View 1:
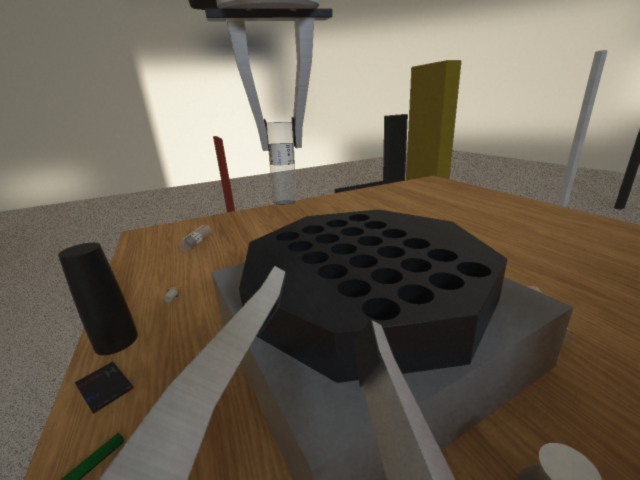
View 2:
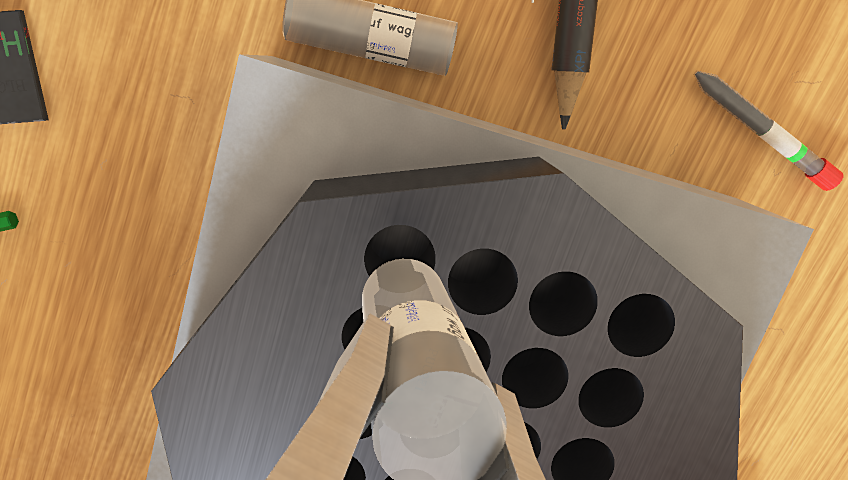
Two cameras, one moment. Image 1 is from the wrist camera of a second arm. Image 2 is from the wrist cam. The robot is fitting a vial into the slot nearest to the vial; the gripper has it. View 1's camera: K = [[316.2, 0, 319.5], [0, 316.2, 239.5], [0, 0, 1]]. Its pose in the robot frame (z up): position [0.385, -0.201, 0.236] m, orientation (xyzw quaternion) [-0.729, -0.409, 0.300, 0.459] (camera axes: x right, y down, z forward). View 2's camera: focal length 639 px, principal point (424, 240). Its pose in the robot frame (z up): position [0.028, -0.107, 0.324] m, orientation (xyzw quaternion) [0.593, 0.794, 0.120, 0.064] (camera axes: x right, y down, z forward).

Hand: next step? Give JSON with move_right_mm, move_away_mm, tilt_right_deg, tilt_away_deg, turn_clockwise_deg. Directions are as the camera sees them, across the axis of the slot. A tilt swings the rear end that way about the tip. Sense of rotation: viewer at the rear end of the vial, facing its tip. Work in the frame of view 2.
{"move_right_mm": -0.8, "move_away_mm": -0.4, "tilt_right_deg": -5, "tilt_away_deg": 2, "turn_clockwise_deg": 0}
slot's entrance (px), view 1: (287, 236)
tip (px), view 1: (284, 202)
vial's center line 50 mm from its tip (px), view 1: (281, 151)
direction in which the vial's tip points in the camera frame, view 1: [0.03, 0.94, 0.33]
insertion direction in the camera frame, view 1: [0.06, 0.92, 0.40]
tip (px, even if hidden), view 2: (403, 297)
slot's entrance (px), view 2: (399, 259)
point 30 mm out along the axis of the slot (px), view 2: (400, 288)
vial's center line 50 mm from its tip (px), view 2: (423, 370)
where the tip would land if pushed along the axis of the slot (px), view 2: (402, 260)
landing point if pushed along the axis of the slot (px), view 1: (288, 236)
